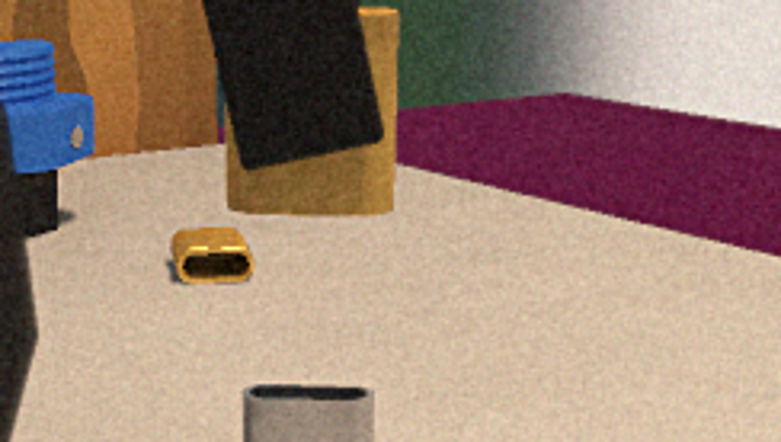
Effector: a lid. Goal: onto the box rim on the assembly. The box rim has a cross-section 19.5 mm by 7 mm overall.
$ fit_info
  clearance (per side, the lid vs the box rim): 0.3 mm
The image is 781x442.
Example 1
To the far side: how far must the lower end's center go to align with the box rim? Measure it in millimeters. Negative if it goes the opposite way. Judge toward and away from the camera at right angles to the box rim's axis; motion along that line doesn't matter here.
0.1
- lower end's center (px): [310, 207]
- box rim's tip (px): [308, 392]
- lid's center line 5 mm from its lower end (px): [310, 173]
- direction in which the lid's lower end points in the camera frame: [-0.01, 0.96, 0.28]
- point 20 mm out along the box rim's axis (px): [309, 260]
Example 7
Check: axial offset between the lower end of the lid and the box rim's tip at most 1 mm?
no
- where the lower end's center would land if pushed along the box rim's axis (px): [308, 392]
